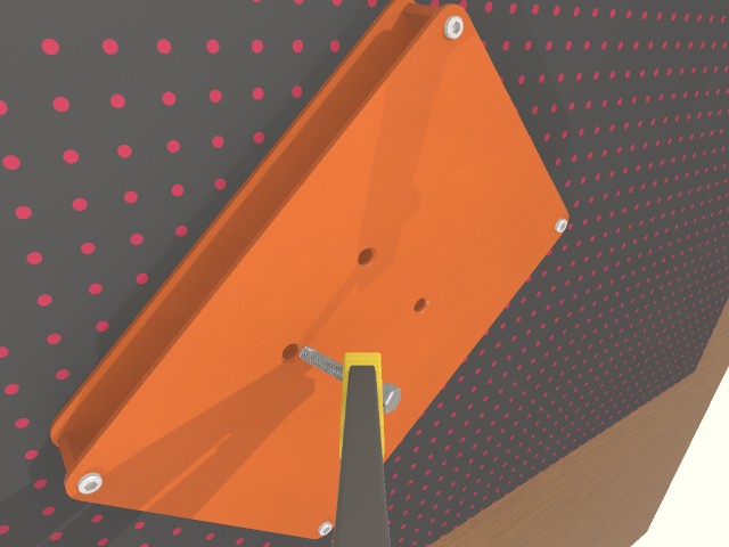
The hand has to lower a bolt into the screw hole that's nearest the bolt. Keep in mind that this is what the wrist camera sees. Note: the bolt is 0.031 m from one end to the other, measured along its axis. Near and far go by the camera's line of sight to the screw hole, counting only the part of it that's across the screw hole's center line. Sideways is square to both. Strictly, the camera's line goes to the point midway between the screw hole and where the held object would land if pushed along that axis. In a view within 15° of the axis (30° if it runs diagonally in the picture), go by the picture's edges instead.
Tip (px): [304, 352]
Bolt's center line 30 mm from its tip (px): [391, 399]
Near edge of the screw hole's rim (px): [287, 348]
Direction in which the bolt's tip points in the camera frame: [-0.78, -0.32, 0.54]
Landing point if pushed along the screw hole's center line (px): [301, 348]
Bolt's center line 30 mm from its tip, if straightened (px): [366, 418]
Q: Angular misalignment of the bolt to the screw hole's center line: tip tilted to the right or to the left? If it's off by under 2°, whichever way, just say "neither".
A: Left
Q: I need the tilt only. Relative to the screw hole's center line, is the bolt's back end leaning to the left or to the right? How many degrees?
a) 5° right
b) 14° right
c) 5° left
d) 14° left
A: b
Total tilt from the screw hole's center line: 16°
